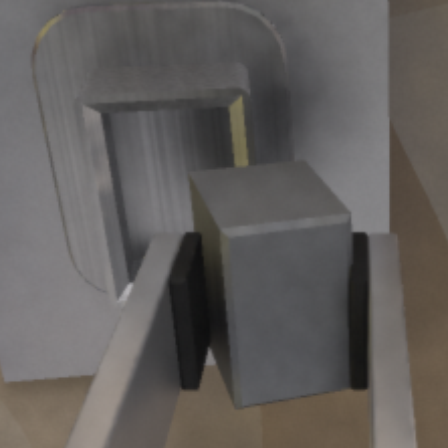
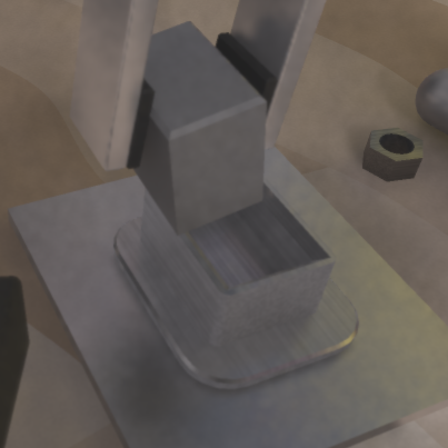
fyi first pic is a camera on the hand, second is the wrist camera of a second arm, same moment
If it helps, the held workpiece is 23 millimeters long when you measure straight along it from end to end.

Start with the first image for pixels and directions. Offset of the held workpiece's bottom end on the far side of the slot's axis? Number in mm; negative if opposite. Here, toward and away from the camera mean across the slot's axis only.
2
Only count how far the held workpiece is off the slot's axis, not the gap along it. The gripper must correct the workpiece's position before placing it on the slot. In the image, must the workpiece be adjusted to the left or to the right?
To the left
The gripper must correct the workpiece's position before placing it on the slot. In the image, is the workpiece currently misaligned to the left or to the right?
To the right
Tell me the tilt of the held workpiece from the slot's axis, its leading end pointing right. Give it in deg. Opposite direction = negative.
-11
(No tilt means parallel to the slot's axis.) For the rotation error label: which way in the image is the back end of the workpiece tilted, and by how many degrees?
Right, 11°
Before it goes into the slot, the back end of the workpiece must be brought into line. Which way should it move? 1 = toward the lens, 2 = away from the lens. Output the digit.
2
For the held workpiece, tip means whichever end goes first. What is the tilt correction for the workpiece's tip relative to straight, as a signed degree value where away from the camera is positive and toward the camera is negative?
-2°
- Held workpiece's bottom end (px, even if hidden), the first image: (252, 248)
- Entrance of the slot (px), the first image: (176, 203)
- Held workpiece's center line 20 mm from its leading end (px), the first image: (287, 308)
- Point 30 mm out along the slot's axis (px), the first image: (168, 293)
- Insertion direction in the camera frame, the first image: [-0.15, -0.53, 0.83]
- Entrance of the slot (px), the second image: (236, 219)
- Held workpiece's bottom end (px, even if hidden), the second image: (187, 176)
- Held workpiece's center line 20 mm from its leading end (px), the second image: (181, 86)
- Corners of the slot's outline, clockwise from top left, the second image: (163, 189), (241, 168), (315, 253), (230, 280)
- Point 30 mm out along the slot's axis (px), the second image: (266, 83)
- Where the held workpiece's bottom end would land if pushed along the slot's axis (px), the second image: (180, 224)
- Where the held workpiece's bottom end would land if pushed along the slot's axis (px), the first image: (249, 217)
